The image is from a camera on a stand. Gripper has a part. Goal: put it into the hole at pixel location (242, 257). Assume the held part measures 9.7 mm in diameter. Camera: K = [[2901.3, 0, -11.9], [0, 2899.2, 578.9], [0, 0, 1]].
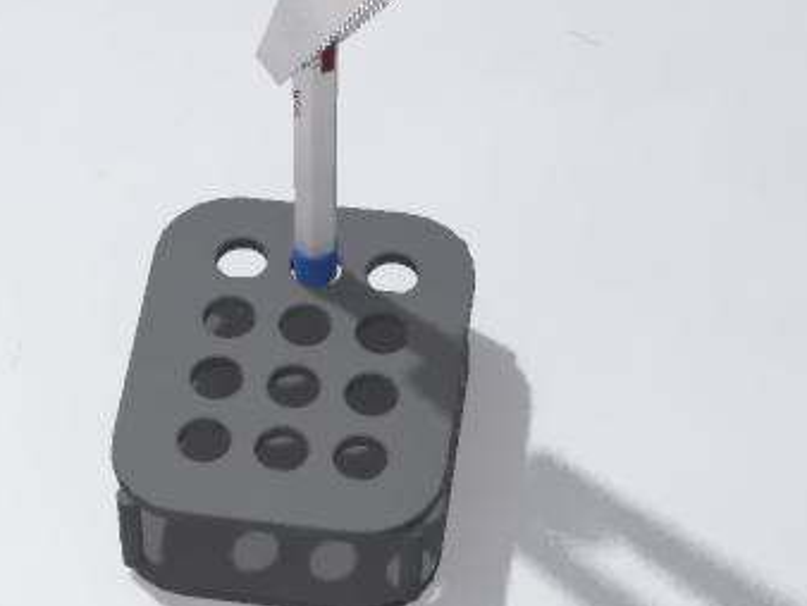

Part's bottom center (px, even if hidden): x=315, y=273
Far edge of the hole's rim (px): x=241, y=237
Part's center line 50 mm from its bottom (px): x=315, y=122
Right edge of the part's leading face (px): x=333, y=272
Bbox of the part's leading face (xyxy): [298, 259, 333, 286]
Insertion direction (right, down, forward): [0.10, 0.54, 0.83]
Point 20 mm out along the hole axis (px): x=239, y=199
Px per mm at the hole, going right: 4.5
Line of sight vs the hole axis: 39 deg
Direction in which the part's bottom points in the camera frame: [0.10, 0.54, 0.83]
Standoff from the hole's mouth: 0.2 mm
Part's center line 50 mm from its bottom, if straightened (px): x=315, y=122
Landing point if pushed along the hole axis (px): x=315, y=273

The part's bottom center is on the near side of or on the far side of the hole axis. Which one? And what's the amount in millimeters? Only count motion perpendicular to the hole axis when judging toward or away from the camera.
Near side, 5.3 mm

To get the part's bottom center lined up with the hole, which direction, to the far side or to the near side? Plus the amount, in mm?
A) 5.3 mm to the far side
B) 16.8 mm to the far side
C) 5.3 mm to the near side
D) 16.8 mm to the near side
A

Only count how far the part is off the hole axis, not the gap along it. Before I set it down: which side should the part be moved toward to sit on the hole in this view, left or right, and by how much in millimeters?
Left, 16.4 millimeters
